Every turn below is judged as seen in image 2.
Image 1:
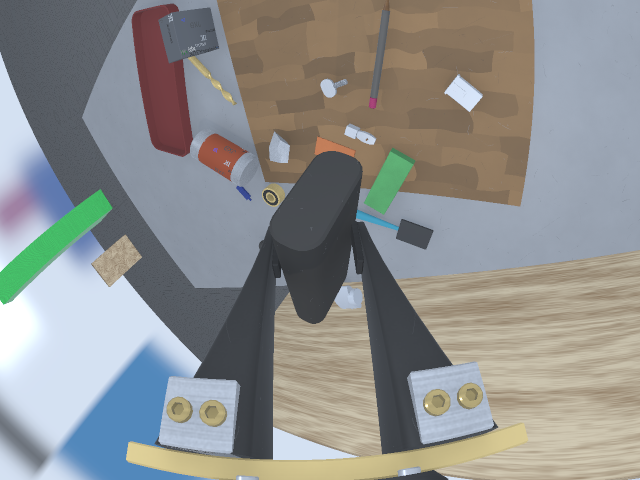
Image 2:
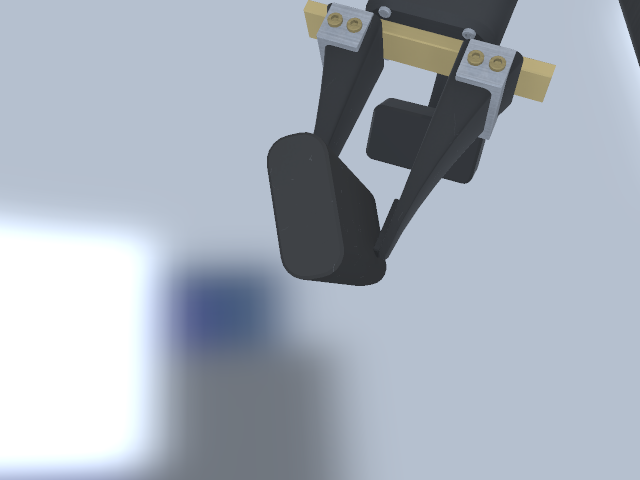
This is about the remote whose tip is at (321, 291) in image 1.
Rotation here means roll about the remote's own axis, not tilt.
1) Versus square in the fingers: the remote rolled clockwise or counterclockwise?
counterclockwise
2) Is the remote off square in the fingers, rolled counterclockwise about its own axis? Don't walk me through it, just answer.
yes
